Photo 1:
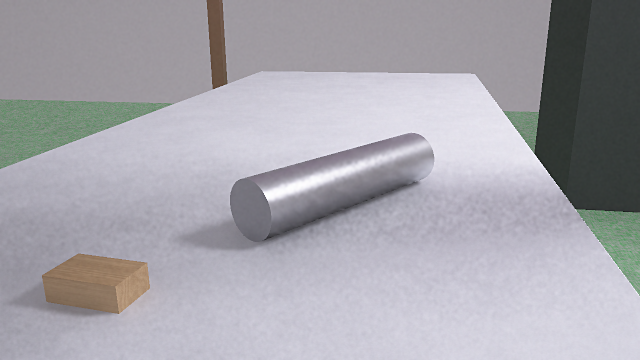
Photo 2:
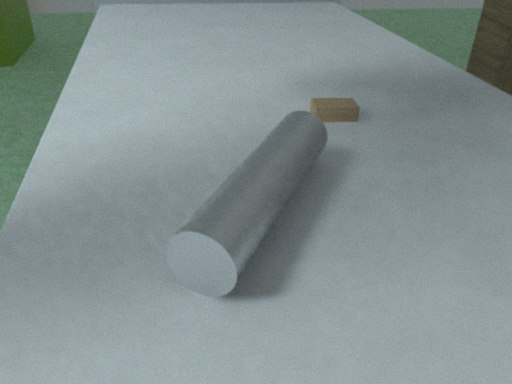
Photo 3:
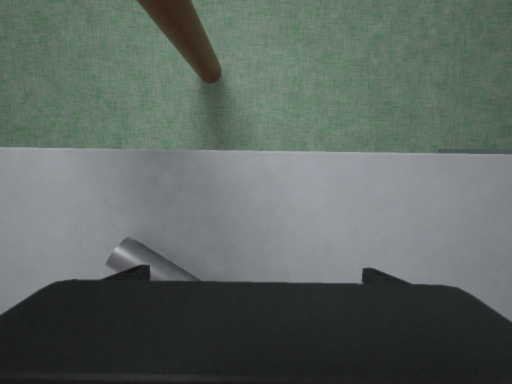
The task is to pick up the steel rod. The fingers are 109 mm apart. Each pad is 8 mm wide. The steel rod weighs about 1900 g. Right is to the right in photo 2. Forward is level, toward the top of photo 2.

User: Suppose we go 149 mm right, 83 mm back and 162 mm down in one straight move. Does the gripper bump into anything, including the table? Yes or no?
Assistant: Yes
